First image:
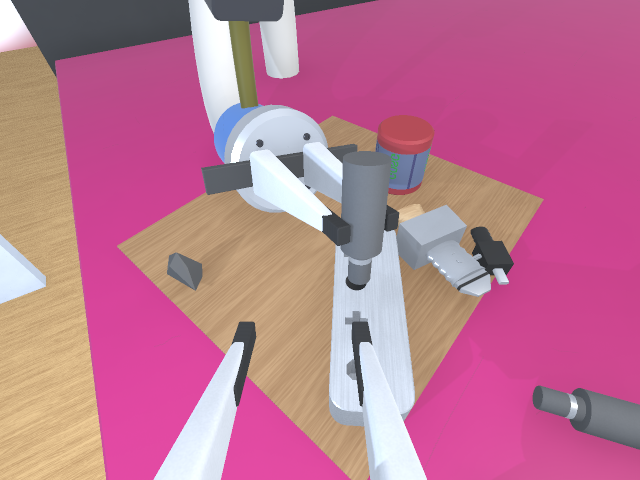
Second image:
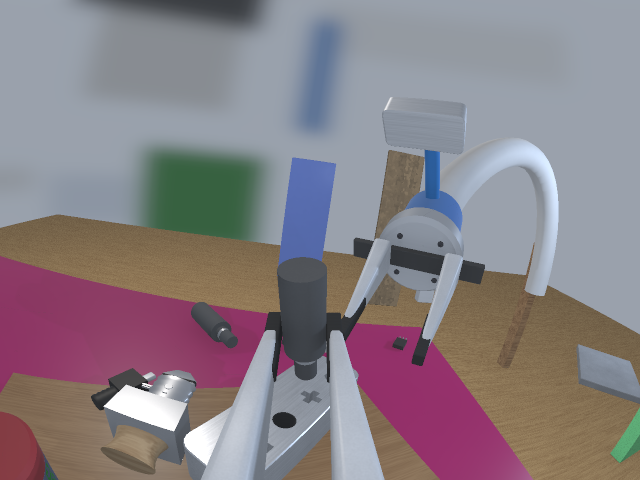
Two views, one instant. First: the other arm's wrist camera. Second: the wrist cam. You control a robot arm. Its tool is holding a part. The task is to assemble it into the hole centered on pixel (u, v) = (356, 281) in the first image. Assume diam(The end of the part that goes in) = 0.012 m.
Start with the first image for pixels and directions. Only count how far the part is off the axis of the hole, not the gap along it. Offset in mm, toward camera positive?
16 mm
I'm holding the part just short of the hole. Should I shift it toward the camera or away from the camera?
I should shift it away from the camera.
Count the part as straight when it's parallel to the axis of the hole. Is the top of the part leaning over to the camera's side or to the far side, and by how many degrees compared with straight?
To the far side, 16 degrees.
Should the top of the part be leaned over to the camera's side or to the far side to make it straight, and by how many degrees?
To the camera's side, 16 degrees.
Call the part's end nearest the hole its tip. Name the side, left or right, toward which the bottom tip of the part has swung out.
right
